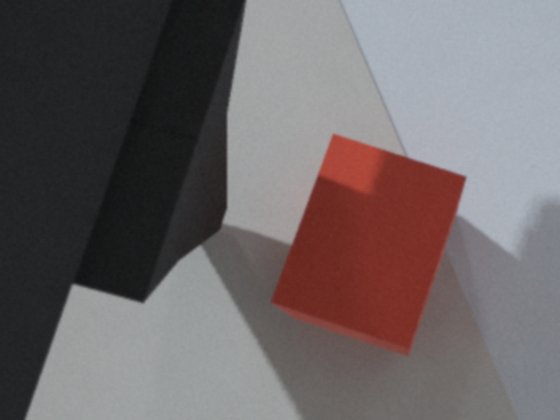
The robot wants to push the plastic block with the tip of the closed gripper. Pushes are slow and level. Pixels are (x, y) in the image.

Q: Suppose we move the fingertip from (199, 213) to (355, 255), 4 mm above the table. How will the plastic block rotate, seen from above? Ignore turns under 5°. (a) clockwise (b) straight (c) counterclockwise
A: b
